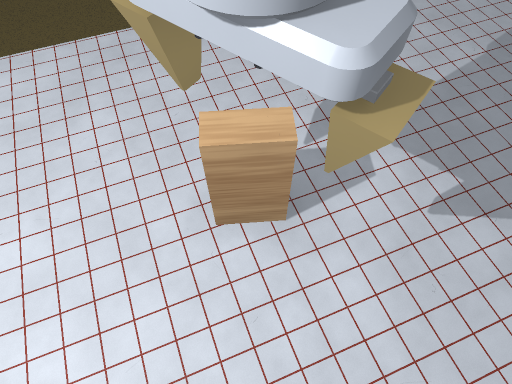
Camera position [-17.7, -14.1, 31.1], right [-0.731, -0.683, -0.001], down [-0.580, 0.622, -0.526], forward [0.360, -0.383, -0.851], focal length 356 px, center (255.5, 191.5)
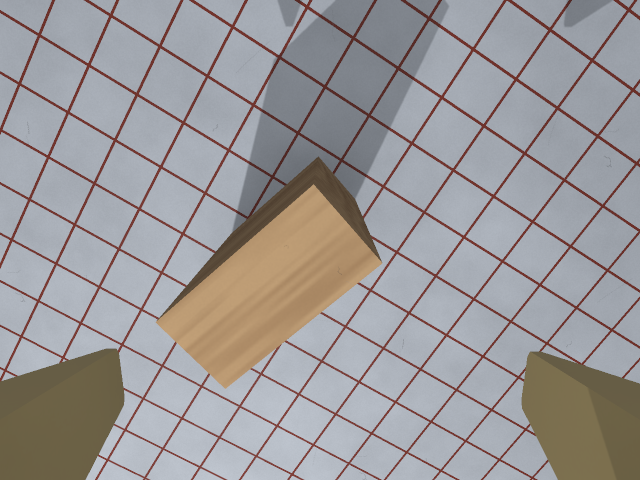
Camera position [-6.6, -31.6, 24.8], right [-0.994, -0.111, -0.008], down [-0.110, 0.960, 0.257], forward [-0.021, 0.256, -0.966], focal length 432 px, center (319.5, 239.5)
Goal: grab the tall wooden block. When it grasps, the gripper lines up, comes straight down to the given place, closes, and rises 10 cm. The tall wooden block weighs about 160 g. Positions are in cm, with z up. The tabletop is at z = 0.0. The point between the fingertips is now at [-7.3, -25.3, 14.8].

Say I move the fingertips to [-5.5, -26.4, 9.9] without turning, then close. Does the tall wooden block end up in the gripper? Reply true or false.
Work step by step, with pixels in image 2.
Open fingertips: [132, 269] and [423, 271]
Their height above the table: 9.9 cm
Way in: clear.
The fingers overlap it by 2.1 cm from their tips.
Width at the pads: 7.2 cm
Once gripped, the pads press on it head-on.
Weight: about 160 g
Center of mass: [283, 243], 0.1 cm horizontally from the middle of where it's gripped
The pads can hold that.
Answer: true

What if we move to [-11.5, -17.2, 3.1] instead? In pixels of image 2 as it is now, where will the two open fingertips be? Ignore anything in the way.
[288, 392] and [472, 394]

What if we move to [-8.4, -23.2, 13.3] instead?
[179, 411] and [521, 414]
